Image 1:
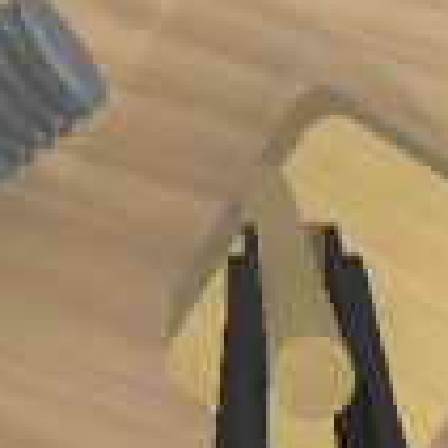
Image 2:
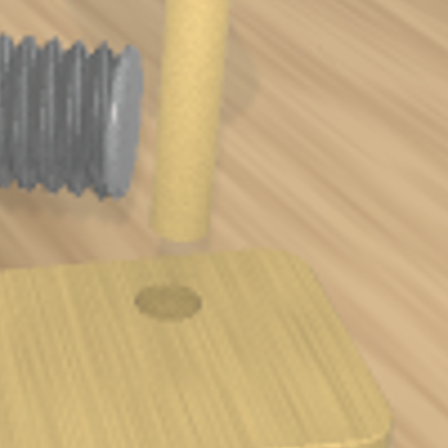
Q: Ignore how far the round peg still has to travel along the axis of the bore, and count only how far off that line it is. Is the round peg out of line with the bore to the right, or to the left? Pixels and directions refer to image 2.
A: right

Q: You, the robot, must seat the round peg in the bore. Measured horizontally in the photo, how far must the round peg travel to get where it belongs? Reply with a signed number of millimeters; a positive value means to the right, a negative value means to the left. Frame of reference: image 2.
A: -1 mm

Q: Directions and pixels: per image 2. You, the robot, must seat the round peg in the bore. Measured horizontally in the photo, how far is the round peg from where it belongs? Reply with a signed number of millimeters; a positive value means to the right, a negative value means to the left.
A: +1 mm

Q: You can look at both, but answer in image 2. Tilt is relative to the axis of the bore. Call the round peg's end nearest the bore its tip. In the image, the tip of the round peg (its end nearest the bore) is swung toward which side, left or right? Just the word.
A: left

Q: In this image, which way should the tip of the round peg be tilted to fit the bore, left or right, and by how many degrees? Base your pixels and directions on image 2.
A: Right, 2 degrees

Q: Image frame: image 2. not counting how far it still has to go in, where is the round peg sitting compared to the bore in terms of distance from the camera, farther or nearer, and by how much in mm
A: farther, 13 mm
